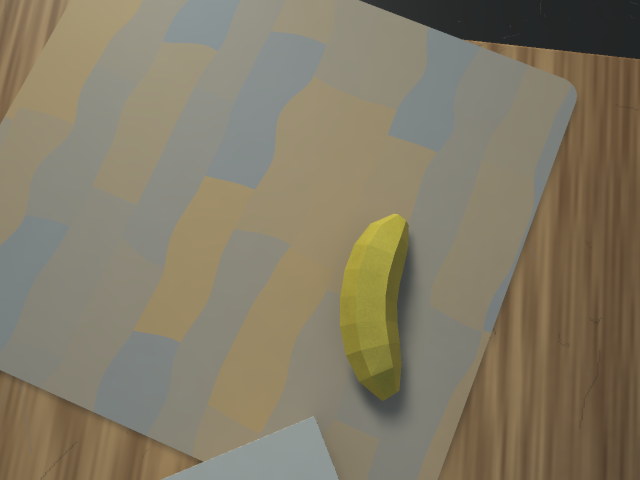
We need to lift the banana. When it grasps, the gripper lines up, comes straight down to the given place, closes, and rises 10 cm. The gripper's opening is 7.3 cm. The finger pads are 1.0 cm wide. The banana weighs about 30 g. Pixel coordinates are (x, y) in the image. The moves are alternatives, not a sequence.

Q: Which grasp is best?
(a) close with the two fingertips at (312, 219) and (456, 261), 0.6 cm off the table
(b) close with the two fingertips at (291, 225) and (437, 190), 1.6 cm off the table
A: (a)

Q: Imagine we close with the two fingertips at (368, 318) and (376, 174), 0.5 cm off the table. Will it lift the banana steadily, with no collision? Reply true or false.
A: false

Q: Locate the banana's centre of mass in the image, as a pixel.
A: (374, 301)

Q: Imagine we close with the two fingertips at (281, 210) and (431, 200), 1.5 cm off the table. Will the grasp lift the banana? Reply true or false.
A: false

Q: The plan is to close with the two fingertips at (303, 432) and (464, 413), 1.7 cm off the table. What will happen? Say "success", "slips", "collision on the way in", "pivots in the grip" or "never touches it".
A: collision on the way in

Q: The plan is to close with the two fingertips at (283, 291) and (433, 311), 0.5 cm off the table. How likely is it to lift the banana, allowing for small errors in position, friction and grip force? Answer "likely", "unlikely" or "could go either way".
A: likely
